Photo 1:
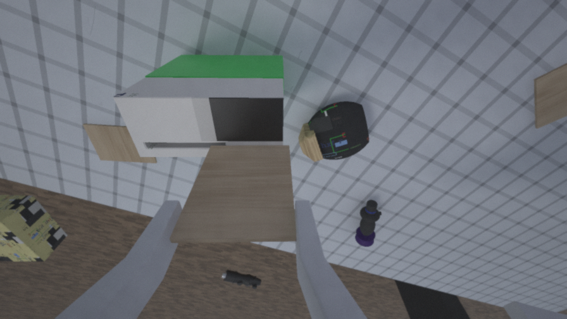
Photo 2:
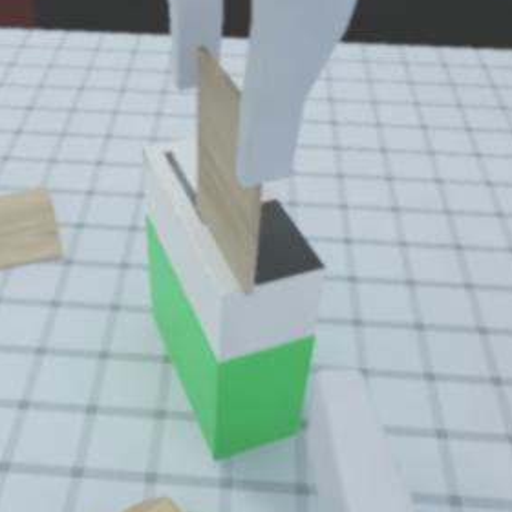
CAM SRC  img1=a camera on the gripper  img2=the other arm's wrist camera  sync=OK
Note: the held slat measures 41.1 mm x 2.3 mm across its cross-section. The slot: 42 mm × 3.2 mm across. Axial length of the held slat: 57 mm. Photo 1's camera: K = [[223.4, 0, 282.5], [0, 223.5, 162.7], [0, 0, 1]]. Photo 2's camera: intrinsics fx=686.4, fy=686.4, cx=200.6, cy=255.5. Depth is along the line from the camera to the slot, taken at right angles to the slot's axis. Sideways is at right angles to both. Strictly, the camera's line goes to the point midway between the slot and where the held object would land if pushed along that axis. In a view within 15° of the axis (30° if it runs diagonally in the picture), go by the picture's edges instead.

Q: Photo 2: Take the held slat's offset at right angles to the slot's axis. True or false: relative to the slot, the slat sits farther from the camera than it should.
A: False
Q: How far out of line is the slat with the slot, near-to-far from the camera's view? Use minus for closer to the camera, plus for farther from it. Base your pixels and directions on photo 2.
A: -32.0 mm
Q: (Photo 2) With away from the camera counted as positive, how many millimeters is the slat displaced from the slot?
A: -32.0 mm
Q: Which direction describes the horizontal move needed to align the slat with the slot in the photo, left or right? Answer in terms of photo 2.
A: Left
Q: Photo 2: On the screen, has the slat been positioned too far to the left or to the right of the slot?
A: It has been positioned too far to the right.
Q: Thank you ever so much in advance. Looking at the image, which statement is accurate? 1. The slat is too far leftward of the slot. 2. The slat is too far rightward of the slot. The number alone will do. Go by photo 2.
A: 2
